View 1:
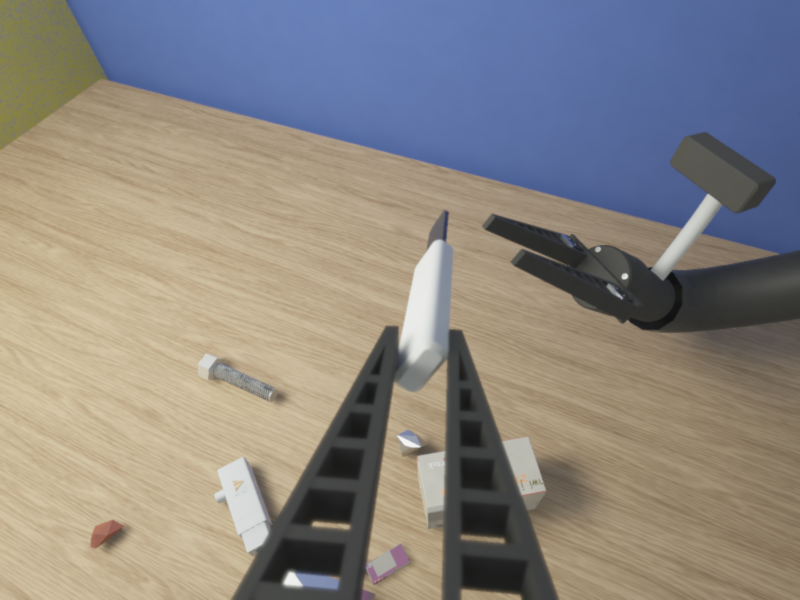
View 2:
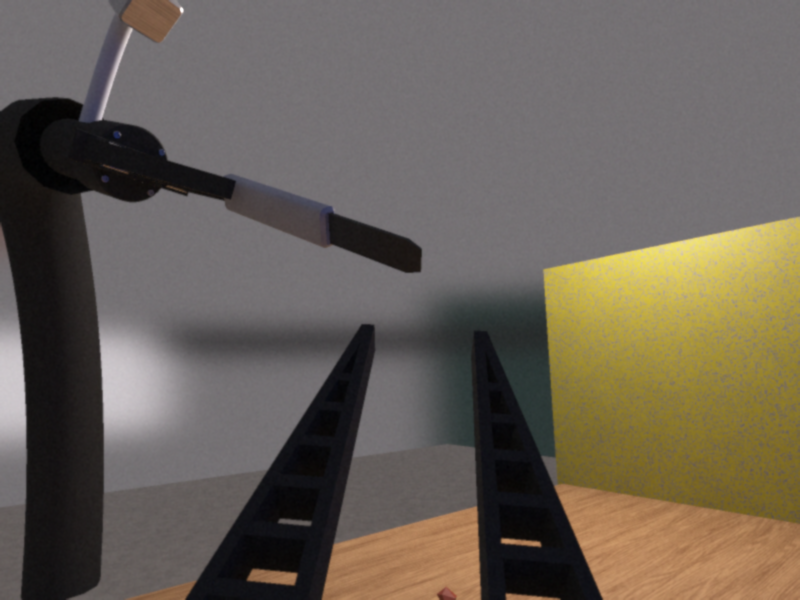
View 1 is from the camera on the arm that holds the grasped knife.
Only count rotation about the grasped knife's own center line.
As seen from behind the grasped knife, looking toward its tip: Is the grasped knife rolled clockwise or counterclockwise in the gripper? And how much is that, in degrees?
31° clockwise
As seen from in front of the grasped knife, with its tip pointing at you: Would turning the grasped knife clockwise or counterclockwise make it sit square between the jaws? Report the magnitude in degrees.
31° clockwise
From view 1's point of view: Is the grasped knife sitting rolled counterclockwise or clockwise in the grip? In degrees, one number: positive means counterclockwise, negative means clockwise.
-31
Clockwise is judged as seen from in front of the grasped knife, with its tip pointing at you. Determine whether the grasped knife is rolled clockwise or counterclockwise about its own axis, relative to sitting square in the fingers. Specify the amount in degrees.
31° counterclockwise
